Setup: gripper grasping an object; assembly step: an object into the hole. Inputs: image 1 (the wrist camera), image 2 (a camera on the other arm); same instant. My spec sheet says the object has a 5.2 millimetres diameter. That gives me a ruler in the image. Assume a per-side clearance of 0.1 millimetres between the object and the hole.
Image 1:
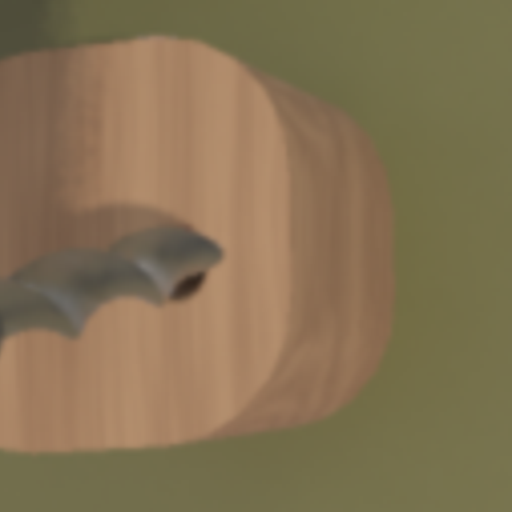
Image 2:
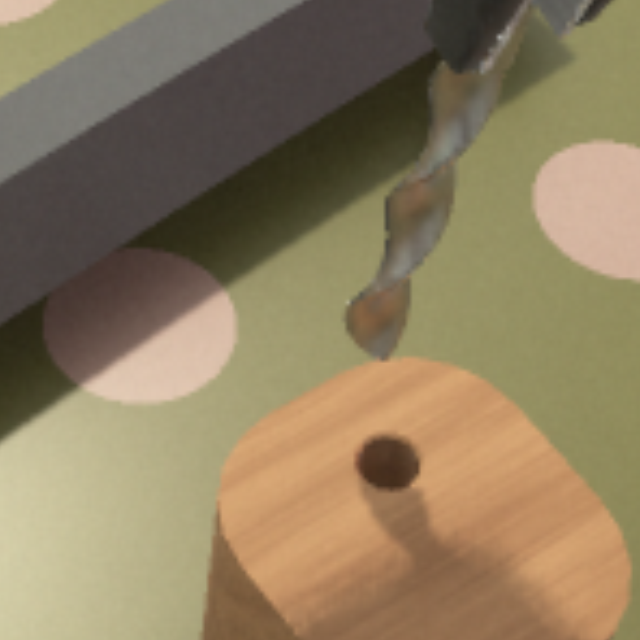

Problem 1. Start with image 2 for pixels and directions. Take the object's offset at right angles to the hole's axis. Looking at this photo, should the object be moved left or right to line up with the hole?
It should be moved right.
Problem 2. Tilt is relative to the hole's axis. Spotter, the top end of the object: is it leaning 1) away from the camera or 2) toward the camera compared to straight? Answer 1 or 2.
1
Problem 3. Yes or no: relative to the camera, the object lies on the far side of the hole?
Yes
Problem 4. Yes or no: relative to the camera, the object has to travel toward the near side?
Yes
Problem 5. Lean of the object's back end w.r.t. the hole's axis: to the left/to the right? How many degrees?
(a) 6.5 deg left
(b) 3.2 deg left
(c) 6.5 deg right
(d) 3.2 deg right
c
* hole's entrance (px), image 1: (173, 262)
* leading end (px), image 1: (191, 256)
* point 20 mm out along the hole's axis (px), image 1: (57, 248)
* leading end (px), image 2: (367, 339)
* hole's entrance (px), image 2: (389, 462)
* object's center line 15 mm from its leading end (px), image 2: (415, 214)
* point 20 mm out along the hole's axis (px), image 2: (423, 322)
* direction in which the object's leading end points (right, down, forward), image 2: [-0.17, 0.49, 0.86]
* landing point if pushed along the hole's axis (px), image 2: (352, 411)
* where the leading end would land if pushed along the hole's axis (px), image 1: (244, 264)
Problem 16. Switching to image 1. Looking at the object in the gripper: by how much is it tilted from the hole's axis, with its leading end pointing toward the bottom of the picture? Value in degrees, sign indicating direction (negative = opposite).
-9.1
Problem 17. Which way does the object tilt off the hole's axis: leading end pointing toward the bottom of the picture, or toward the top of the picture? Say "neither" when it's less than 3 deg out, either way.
up
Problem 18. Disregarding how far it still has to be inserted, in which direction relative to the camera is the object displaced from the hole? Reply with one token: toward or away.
toward
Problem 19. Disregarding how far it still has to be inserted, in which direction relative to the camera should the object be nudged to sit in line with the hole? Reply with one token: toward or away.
away
